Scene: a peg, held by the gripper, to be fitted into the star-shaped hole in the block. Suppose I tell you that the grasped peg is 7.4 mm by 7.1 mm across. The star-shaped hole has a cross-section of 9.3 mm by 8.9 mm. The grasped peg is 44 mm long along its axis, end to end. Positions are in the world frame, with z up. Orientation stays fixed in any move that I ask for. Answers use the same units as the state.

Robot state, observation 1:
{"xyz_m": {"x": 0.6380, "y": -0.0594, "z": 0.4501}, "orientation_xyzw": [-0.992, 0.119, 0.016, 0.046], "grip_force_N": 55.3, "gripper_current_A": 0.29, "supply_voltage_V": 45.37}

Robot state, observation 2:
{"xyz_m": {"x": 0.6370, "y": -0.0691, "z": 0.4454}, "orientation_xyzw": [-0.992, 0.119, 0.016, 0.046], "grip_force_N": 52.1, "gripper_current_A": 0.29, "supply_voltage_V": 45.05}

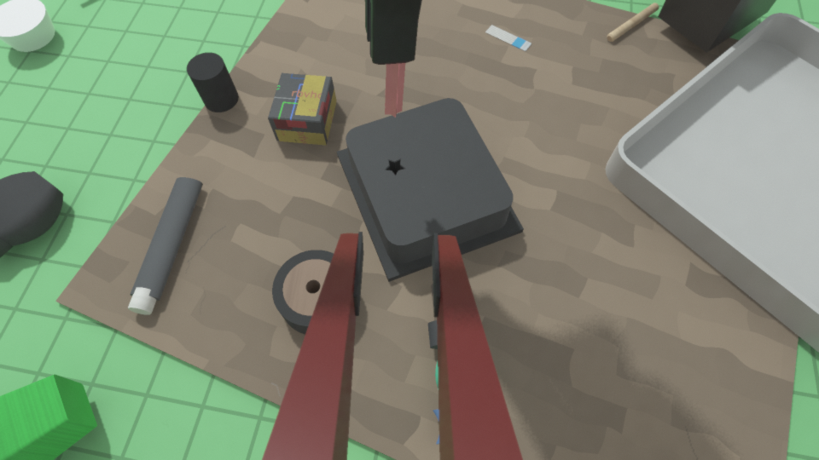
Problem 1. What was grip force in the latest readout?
52.1 N
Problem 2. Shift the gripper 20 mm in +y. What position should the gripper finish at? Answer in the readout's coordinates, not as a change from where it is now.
{"x": 0.6370, "y": -0.0491, "z": 0.4454}
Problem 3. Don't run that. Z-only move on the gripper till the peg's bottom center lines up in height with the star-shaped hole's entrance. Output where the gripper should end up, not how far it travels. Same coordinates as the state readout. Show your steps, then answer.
Now at {"x": 0.6370, "y": -0.0691, "z": 0.4454}
Move by {"x": 0.0000, "y": 0.0000, "z": -0.0467}
x: 0.6370 + 0.0000 = 0.6370
y: -0.0691 + 0.0000 = -0.0691
z: 0.4454 - 0.0467 = 0.3987
=> {"x": 0.6370, "y": -0.0691, "z": 0.3987}
